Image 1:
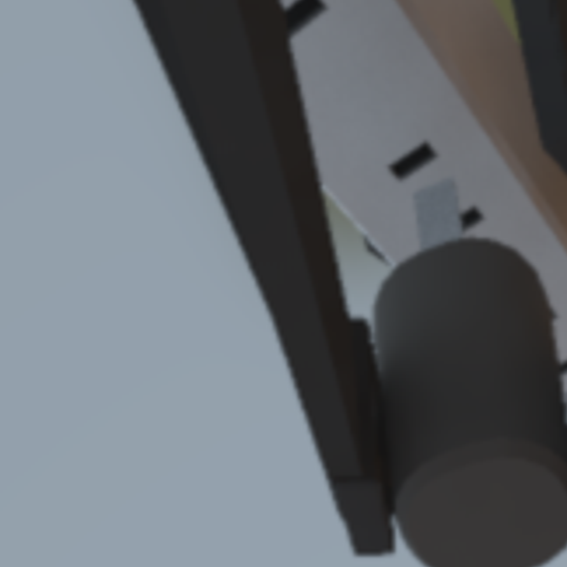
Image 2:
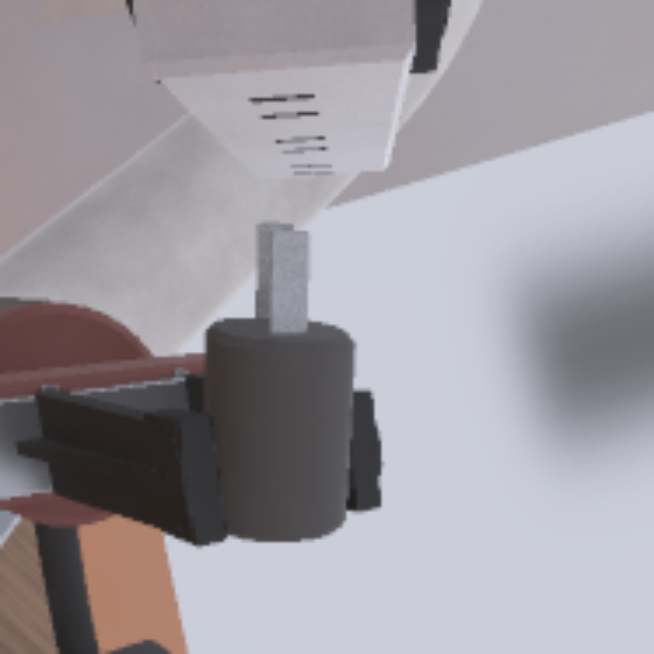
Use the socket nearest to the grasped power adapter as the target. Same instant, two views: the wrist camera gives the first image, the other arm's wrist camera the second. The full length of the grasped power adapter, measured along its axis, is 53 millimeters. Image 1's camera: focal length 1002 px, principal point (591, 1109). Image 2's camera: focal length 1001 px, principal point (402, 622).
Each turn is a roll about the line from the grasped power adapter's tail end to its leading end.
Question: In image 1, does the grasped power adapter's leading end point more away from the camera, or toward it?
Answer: away

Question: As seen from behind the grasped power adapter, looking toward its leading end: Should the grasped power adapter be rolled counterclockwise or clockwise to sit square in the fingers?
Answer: clockwise

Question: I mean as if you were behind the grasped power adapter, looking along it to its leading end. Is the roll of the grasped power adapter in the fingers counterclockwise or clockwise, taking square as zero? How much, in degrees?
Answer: 17 degrees counterclockwise

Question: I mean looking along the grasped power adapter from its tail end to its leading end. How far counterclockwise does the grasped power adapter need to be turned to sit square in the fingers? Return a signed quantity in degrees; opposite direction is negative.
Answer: -17

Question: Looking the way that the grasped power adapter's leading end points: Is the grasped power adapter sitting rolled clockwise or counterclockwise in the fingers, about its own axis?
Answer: counterclockwise
